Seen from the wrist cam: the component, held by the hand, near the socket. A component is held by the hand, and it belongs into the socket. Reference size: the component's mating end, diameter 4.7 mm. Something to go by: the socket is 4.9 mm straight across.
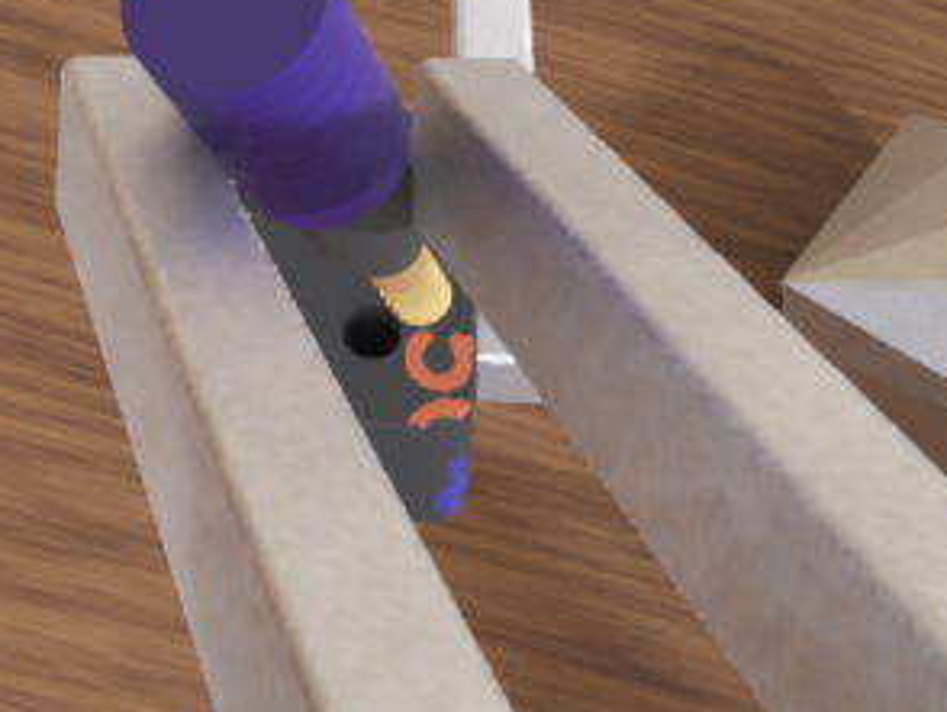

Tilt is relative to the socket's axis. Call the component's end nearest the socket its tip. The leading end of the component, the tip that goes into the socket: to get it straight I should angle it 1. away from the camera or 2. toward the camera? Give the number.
2
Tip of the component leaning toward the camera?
No
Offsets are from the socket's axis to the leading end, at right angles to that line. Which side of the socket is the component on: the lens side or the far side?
the lens side
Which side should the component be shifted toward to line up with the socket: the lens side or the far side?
the far side
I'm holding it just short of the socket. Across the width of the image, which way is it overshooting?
To the right.
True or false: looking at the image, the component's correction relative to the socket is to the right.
False
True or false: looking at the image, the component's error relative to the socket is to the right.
True
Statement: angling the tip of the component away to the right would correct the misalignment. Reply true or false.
false
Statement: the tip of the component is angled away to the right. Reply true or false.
true
